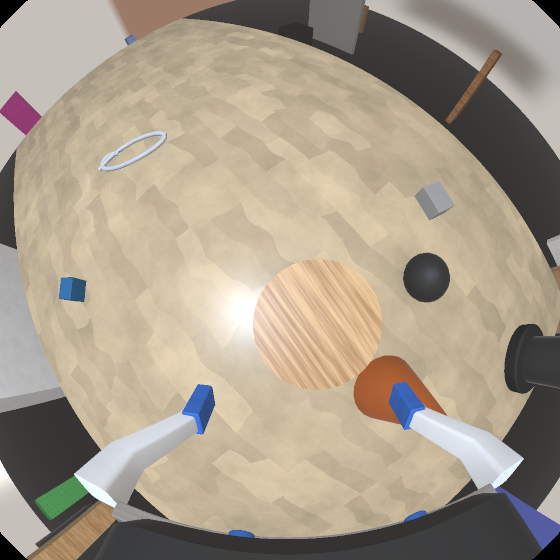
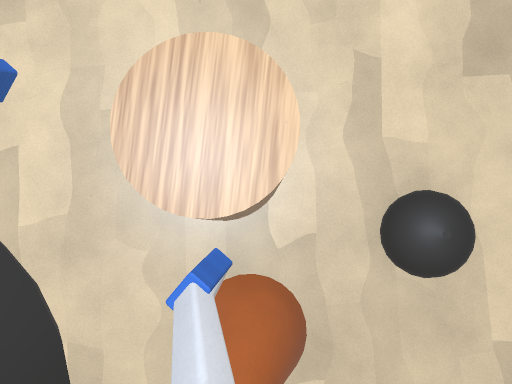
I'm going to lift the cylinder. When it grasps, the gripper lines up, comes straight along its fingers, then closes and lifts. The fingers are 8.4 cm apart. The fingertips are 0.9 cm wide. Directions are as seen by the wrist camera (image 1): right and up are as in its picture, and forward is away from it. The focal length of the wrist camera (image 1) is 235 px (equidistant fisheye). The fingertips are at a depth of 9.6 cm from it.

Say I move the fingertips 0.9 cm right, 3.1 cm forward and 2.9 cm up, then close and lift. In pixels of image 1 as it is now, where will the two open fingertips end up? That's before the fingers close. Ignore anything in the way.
[241, 324] and [386, 324]

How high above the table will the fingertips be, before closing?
6.6 cm

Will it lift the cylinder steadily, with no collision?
Yes
